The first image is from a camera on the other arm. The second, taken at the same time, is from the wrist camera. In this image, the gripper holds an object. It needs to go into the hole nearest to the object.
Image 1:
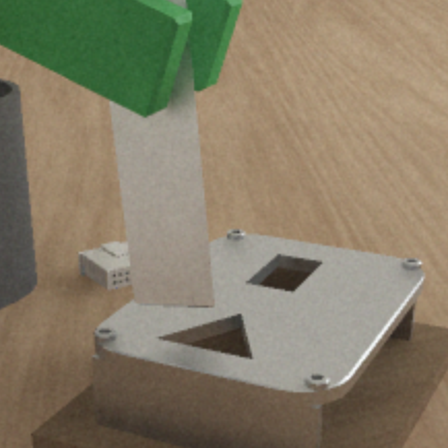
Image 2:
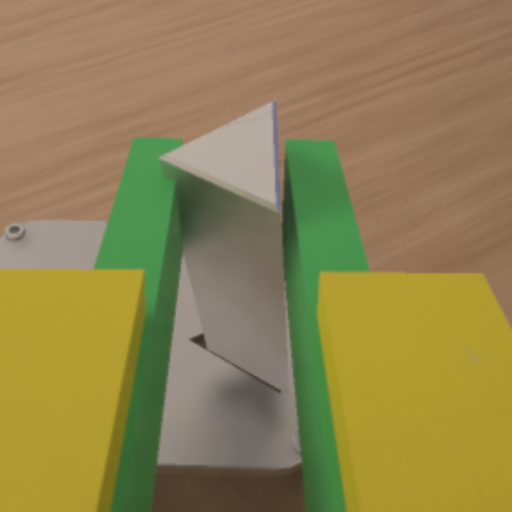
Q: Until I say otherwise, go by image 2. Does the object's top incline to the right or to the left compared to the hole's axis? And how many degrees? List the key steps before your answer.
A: Leading end at (260,348)
50 mm back along its center line: (248,241)
If it were straight, that would be at (269,208)
The difference has a component of 19.4 px to the left
At about 5.5 px/mm, that's 19.4 / 5.5 = 3.5 mm
Its top leans asin(3.5 / 50) = 4° that way, so its leading end points to the right
Answer: 4° left
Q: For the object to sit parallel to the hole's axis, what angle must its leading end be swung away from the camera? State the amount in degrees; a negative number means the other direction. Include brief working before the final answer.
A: If it were straight, the object would be seen about 29° from end-on
It's seen about 21° from end-on
Its top leans 29 - 21 = 8° nearer to the camera, so its leading end points further from the camera
Answer: -8
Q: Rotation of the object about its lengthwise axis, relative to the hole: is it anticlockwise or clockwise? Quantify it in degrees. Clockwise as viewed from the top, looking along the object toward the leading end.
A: 1° anticlockwise
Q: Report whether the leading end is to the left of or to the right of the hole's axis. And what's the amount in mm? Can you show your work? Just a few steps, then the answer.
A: Leading end at (260,348), hole at (249,341)
Gap along the axis ≈ 9.2 mm
Pushed straight in, it lands at (259,369)
Its miss has a component of 11.3 px to the right
Scale that way ≈ 4.14 px/mm
Offset = 11.3 / 4.14 = 2.7 mm
Answer: 2.7 mm right
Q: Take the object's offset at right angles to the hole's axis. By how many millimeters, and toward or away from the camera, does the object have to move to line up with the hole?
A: 7.0 mm away from the camera.
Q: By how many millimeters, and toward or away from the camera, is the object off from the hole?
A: 7.0 mm toward the camera.
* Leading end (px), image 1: (185,299)
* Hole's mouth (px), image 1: (216,336)
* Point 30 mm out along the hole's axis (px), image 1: (217,217)
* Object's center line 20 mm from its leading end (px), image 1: (176,216)
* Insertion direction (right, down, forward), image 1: [0.00, 0.86, 0.51]
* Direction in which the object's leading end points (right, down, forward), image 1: [0.09, 0.92, 0.39]
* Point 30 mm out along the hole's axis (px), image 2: (252,269)
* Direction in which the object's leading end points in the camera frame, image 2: [0.06, 0.66, 0.75]
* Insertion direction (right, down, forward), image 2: [-0.02, 0.76, 0.65]
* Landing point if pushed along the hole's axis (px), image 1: (186,334)
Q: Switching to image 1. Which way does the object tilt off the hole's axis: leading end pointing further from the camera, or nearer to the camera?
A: Nearer
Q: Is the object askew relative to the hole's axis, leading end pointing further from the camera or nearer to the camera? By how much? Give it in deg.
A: 8° nearer
